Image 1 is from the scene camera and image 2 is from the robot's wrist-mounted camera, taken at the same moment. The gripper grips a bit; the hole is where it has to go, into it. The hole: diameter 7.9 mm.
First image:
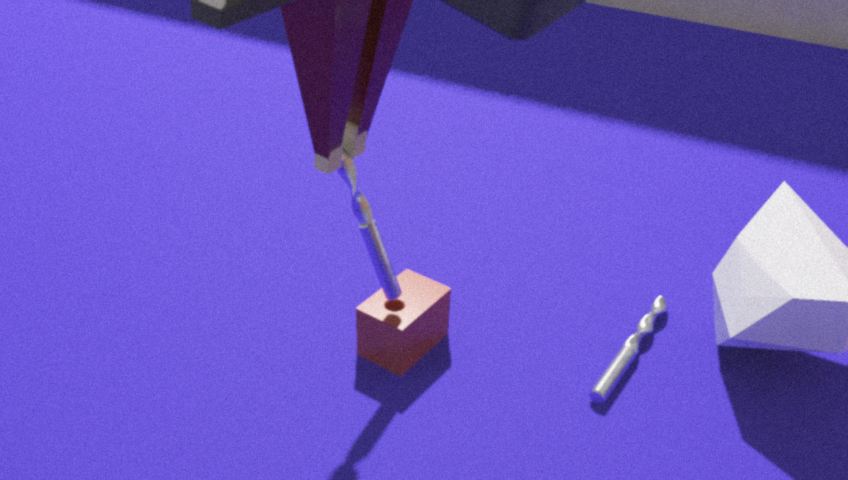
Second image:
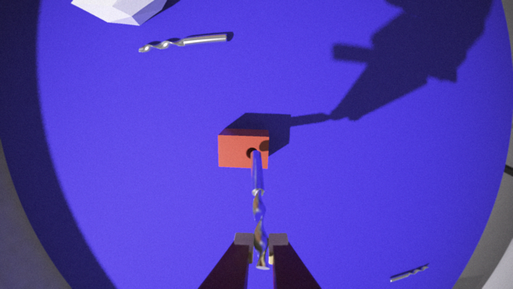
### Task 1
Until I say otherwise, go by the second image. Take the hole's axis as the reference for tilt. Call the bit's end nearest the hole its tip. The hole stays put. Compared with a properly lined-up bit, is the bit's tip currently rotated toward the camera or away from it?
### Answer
The tip is rotated 20° toward the camera.
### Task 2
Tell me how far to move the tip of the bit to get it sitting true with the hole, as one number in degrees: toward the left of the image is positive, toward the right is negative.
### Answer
-6°
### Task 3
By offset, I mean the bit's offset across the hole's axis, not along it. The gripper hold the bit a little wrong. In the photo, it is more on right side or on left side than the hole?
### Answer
Right side
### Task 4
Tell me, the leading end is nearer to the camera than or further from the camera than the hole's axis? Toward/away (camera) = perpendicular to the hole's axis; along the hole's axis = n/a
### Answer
Nearer
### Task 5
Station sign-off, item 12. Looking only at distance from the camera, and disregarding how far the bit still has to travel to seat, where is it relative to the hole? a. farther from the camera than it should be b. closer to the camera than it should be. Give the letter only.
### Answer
b
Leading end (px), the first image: (394, 296)
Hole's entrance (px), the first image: (394, 305)
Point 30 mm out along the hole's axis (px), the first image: (395, 244)
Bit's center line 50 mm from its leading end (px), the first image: (352, 185)
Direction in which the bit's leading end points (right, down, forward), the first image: [0.30, 0.87, 0.40]
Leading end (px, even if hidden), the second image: (255, 153)
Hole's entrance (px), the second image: (252, 153)
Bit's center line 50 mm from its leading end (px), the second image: (259, 217)
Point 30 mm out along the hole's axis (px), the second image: (249, 169)
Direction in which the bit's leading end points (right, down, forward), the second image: [-0.04, -0.59, 0.81]
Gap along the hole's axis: 6.7 mm
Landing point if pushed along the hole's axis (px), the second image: (256, 150)
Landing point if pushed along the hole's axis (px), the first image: (394, 309)
